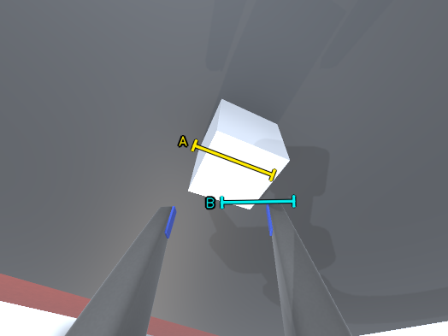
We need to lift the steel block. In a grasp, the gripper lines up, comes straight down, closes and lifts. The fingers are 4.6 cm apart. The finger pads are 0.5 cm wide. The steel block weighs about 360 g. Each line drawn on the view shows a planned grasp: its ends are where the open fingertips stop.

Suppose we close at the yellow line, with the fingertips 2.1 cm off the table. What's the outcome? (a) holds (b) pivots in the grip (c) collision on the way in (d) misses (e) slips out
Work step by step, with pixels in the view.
Open fingertips: (194, 145) and (272, 175)
Way in: clear.
The fingers overlap it by 1.3 cm from their tips.
Width at the pads: 3.4 cm
Once gripped, the pads press on it head-on.
Weight: about 360 g
Center of mass: (236, 155), 0.1 cm horizontally from the middle of where it's gripped
The pads can hold that.
Answer: a
